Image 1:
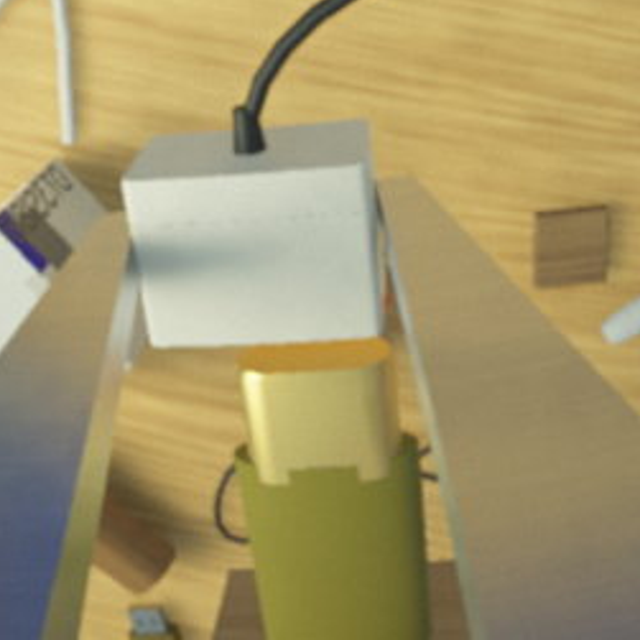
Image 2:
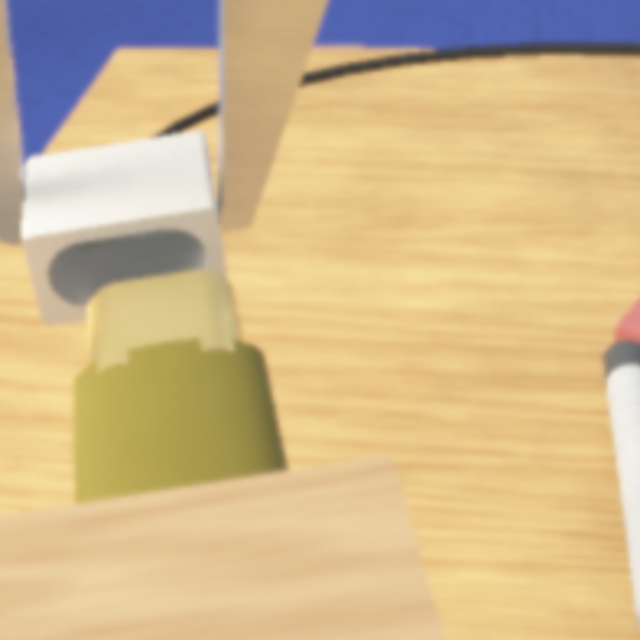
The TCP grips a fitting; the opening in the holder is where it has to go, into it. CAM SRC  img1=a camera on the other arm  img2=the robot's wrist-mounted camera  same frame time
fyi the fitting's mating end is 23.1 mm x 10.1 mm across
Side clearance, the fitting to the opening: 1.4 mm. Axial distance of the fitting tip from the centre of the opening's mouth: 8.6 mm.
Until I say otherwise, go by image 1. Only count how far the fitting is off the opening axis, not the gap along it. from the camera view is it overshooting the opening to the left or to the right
to the right

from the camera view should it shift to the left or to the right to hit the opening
to the left

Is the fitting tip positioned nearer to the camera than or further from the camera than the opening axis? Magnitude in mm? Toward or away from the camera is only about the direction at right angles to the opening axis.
0.4 mm further

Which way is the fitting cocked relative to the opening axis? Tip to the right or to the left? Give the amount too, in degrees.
0.7° left

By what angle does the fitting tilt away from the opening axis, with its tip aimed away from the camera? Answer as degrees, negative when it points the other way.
0.9

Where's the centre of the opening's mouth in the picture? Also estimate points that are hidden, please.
[272, 310]

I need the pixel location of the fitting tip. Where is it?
[312, 354]

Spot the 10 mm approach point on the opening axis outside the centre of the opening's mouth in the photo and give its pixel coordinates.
[280, 368]

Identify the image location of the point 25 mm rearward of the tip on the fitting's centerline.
[330, 485]

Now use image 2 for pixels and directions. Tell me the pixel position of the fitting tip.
[160, 301]

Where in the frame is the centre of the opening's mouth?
[127, 268]

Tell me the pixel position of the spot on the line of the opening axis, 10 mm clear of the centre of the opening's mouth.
[129, 305]

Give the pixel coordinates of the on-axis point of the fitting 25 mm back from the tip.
[172, 405]

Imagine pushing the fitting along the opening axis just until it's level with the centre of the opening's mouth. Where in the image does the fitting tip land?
[158, 269]

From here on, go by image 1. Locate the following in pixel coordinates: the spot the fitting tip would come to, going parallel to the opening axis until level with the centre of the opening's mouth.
[306, 304]
